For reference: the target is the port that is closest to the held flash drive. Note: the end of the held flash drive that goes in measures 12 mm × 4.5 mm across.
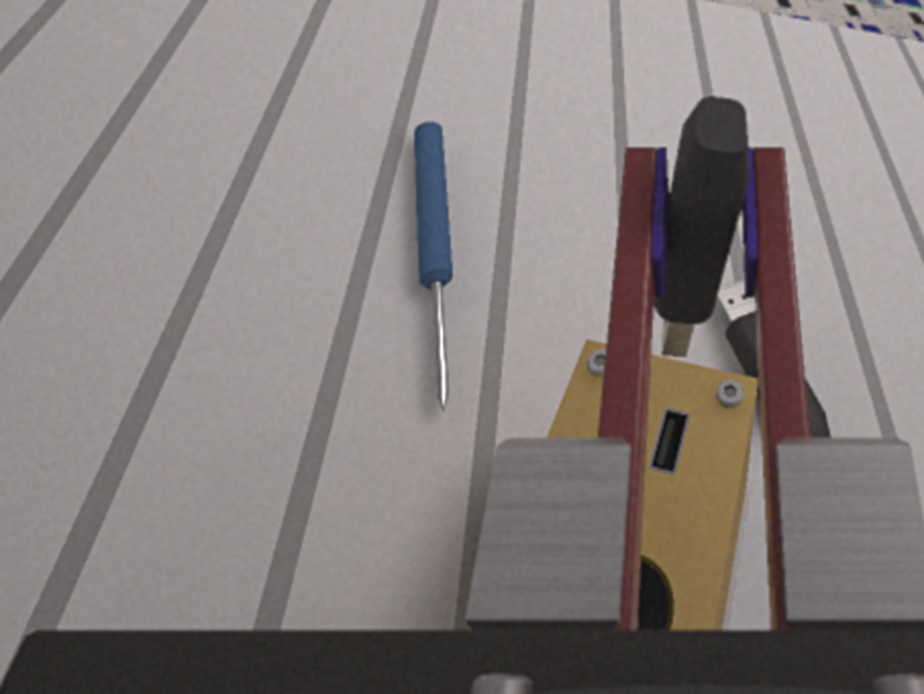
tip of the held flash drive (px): [675, 324]
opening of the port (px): [669, 440]
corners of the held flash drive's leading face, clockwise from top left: [664, 293], [688, 295], [686, 358], [660, 356]
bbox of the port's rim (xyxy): [651, 410, 687, 472]
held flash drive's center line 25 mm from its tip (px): [695, 238]
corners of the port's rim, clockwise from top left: [666, 410], [687, 415], [673, 472], [651, 466]
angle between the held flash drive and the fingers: 96°
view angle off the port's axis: 30°
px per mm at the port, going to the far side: 4.8
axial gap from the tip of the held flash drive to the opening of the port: 43.8 mm
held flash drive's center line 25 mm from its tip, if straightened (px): [677, 225]
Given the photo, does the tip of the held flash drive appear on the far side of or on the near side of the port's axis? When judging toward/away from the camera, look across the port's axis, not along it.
near side
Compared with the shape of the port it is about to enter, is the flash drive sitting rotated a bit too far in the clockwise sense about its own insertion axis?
No
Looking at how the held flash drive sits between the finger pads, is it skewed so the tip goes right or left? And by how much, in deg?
left, 9°
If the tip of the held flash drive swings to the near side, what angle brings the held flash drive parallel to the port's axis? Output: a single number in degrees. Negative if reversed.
6
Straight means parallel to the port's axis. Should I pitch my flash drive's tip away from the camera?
No.
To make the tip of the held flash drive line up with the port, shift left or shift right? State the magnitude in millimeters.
left, 0.5 mm
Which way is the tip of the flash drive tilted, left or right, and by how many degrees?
Left, 7 degrees
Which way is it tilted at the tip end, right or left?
left
